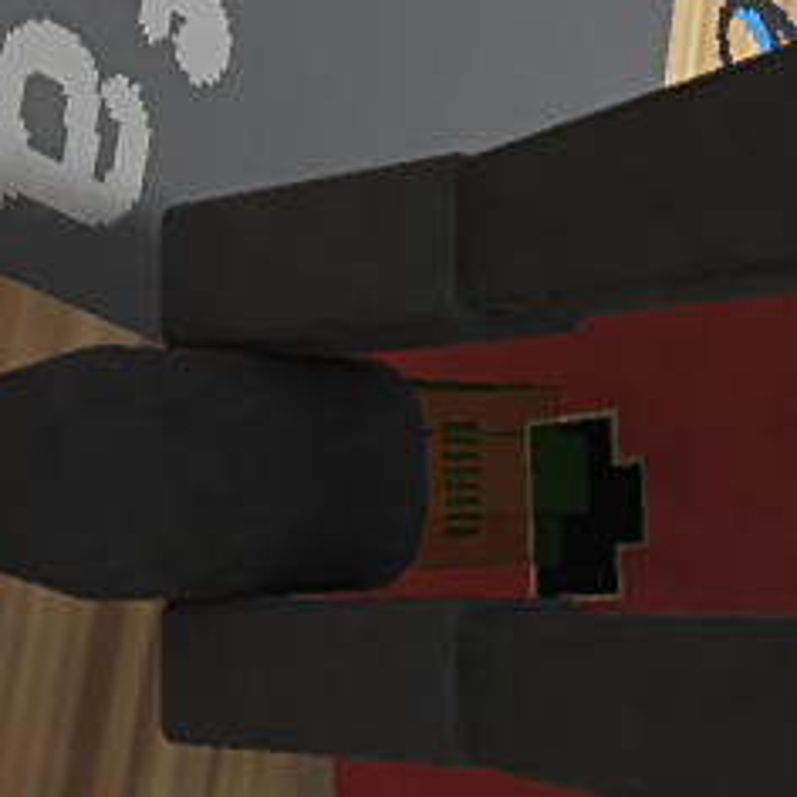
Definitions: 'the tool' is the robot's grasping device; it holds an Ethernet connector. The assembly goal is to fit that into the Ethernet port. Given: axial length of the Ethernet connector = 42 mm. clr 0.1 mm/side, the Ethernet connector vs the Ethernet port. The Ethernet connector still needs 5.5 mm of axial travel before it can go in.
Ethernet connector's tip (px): (522, 476)
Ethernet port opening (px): (573, 508)
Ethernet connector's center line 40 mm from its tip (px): (43, 473)
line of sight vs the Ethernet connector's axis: 40°
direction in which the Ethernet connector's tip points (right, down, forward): [0.78, -0.02, 0.62]
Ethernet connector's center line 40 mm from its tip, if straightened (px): (52, 456)
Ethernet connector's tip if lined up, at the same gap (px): (520, 506)
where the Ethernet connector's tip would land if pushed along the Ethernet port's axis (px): (574, 479)
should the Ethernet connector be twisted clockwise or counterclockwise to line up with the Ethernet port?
counterclockwise
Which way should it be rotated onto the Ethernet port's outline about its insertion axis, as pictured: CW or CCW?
CCW
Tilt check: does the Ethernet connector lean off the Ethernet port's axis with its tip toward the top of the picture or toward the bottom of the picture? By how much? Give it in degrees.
up, 1°
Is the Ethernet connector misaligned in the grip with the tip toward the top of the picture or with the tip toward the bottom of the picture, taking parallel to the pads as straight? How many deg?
up, 1°
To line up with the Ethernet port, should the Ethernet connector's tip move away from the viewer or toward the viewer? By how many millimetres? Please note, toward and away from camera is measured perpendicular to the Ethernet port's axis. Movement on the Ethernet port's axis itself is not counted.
0.0 mm
